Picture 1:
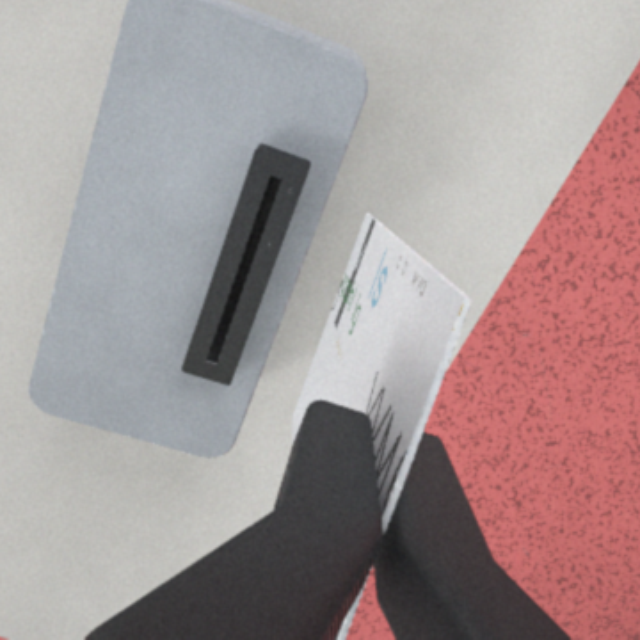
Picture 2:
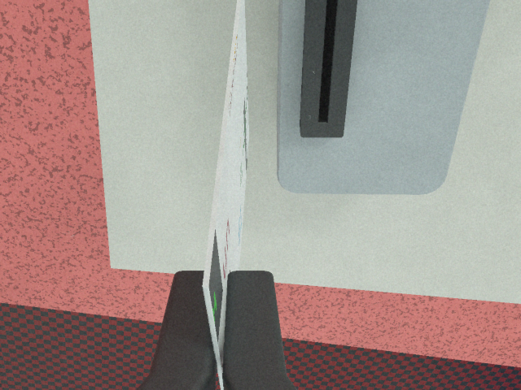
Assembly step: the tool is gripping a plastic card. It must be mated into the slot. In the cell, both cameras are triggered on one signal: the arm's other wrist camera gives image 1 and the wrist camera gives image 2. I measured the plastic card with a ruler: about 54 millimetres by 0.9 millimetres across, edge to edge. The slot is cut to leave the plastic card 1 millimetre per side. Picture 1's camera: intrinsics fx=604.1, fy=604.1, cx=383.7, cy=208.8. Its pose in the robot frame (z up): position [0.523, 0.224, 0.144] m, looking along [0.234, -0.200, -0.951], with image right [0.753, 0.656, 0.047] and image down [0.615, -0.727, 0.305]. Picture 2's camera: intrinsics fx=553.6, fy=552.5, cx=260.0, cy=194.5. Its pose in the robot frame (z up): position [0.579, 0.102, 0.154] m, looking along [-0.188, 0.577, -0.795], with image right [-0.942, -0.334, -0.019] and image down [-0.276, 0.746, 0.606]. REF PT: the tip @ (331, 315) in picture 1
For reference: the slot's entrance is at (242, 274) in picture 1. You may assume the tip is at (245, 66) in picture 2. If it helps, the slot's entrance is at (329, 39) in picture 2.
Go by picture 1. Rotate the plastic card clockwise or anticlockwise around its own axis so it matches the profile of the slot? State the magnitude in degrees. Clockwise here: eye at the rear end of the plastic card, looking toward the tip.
0°

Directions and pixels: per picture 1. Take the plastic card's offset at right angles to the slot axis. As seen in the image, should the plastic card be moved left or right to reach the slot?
Left

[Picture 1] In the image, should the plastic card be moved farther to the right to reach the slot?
No

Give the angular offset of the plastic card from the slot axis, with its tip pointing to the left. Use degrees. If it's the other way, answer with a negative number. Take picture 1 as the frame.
3

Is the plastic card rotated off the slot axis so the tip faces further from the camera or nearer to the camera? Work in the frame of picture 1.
Further

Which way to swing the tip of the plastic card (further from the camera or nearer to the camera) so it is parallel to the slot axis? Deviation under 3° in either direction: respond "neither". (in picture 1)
Nearer

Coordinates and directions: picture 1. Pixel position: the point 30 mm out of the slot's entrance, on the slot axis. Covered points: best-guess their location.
(217, 331)

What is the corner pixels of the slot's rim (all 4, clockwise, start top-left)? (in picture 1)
(270, 175), (281, 179), (216, 363), (206, 360)

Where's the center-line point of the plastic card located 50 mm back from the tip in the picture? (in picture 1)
(350, 397)

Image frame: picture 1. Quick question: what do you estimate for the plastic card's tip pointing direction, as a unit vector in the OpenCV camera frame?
[-0.15, -0.10, 0.98]

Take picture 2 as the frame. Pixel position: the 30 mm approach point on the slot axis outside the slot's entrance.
(338, 85)

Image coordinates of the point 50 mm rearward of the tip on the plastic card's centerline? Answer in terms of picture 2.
(232, 206)

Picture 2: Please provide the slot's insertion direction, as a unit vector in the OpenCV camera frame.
[0.02, -0.61, 0.80]

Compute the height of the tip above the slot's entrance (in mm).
12.5 mm

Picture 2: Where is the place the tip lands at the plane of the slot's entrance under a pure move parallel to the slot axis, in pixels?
(247, 48)

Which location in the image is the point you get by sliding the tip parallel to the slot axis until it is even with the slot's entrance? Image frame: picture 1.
(332, 293)

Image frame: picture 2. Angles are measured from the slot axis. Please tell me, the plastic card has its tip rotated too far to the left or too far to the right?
Too far to the right.

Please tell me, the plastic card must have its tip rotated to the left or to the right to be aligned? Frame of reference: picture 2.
To the left.

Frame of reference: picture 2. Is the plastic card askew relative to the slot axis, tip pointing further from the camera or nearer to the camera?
Nearer
